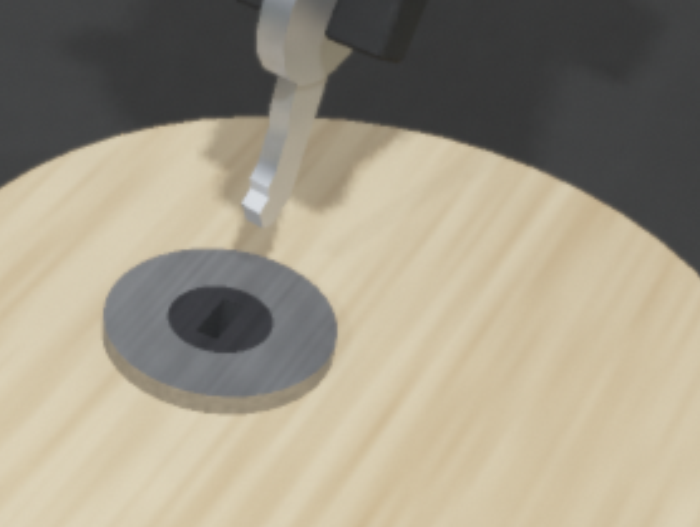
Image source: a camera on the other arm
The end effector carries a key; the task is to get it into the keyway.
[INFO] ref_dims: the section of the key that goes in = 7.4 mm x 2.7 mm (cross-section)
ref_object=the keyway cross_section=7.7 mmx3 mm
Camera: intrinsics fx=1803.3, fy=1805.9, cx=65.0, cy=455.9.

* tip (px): [259, 221]
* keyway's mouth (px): [220, 319]
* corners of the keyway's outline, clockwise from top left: [223, 299], [244, 307], [217, 339], [195, 331]
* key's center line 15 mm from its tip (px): [291, 113]
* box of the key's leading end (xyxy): [245, 213, 272, 228]
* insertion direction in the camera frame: [-0.04, 0.73, 0.69]
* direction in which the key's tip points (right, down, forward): [-0.19, 0.77, 0.61]
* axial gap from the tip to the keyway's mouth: 11 mm
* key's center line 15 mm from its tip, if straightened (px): [273, 117]
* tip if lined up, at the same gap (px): [229, 246]
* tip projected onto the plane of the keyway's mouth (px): [249, 293]
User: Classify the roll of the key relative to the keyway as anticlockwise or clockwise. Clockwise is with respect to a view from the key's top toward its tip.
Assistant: clockwise
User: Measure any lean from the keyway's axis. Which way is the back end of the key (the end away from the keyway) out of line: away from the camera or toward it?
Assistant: Away from the camera
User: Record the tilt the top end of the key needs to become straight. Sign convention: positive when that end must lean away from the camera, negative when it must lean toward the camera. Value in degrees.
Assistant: -6°
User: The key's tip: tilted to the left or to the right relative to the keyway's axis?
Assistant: left
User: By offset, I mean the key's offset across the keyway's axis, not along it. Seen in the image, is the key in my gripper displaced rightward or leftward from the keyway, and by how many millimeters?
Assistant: Rightward, 3 mm
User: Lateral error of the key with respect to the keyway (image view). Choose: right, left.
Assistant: Right
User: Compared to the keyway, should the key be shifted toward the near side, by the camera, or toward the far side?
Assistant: Toward the near side, 6 mm.
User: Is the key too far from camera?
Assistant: Yes
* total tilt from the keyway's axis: 10°
